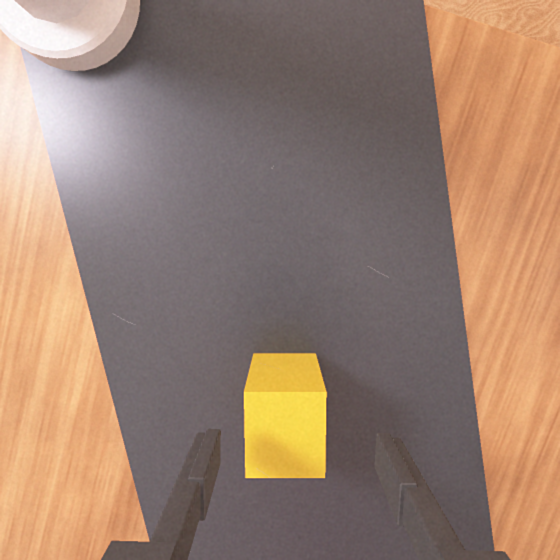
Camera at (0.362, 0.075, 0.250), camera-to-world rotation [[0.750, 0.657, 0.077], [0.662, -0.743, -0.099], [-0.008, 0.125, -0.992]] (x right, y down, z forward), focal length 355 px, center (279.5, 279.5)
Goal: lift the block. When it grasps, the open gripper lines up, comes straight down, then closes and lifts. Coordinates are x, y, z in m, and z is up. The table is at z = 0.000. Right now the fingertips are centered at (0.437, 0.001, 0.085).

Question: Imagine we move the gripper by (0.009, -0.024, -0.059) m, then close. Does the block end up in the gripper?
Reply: Yes

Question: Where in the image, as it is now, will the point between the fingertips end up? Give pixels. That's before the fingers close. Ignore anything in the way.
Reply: (280, 428)

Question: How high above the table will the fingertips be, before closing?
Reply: 0.026 m
